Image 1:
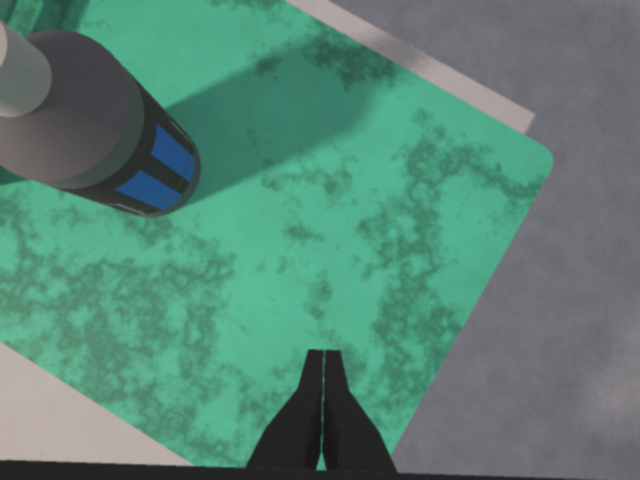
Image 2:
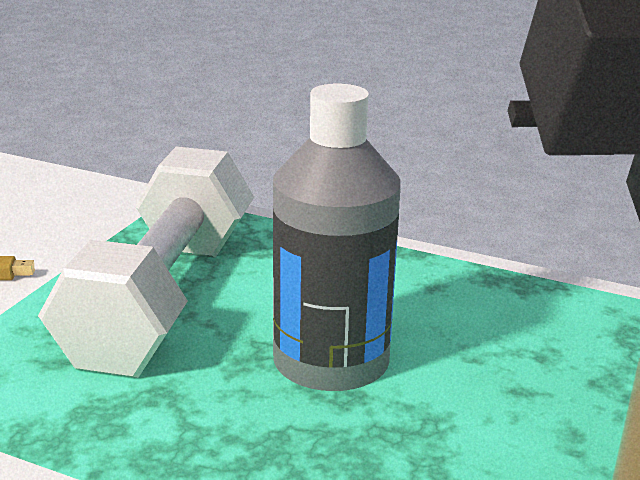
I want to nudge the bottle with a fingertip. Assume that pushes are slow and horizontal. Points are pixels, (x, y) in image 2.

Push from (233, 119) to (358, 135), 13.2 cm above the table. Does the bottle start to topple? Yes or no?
Yes
